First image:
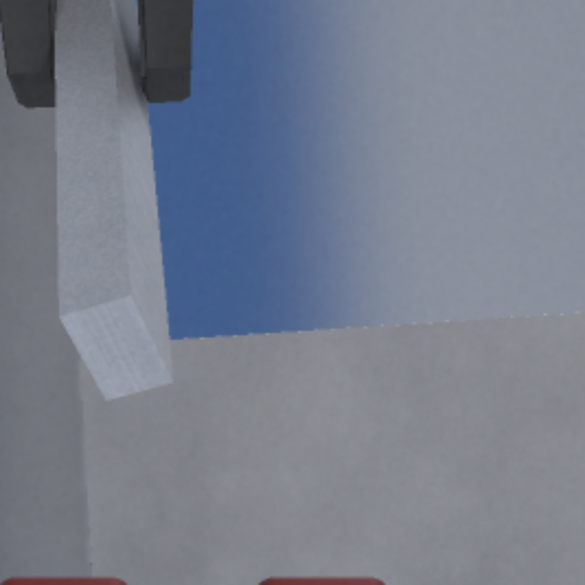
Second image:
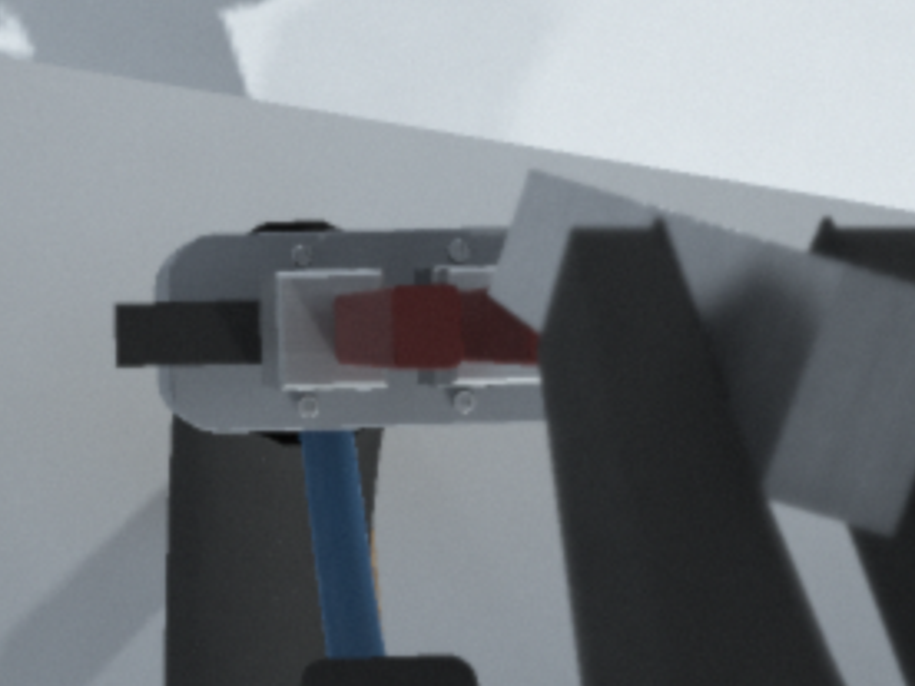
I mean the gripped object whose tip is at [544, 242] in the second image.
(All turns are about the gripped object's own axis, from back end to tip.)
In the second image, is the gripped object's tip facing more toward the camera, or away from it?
Away
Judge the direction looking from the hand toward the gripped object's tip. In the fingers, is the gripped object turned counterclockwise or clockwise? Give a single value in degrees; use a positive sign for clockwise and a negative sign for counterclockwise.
17
